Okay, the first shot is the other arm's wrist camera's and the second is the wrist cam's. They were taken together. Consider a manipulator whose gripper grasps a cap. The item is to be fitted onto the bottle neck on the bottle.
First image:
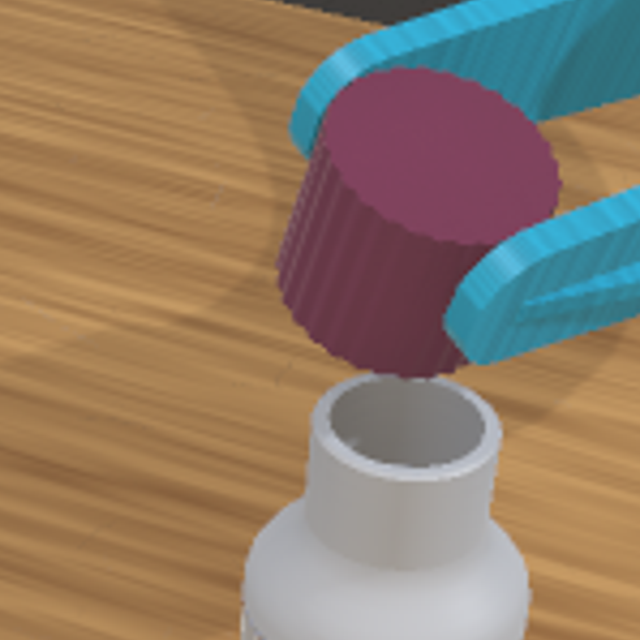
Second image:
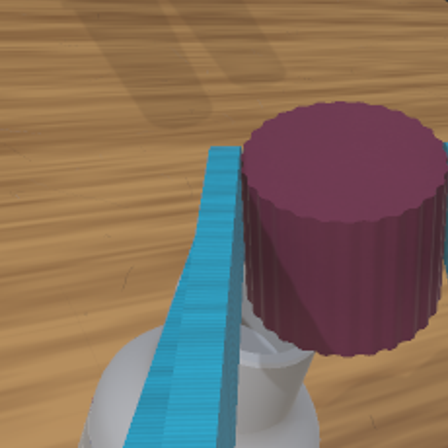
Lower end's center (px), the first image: (386, 291)
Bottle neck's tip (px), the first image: (407, 421)
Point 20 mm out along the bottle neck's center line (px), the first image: (423, 293)
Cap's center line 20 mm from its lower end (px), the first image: (431, 182)
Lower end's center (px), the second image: (343, 282)
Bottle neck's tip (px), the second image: (251, 304)
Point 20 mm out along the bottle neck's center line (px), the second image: (285, 213)
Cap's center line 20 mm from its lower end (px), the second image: (343, 182)
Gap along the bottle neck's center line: 13 mm
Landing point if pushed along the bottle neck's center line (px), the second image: (319, 338)
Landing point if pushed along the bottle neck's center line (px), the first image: (378, 370)
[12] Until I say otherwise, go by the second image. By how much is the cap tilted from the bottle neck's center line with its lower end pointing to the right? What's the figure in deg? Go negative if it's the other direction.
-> 17
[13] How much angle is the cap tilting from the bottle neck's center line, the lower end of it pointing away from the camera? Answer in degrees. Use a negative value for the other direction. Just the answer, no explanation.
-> 5
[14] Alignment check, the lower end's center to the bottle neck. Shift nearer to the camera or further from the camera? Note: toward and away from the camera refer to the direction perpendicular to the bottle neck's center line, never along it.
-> Further
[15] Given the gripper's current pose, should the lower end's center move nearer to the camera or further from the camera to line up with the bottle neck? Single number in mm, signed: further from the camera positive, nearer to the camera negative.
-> 1
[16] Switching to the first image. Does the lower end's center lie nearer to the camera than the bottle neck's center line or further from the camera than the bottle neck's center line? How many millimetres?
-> Further, 12 mm
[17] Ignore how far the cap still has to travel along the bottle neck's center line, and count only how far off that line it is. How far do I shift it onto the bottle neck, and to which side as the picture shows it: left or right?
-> 5 mm to the right
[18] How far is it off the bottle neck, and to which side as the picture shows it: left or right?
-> 5 mm to the left
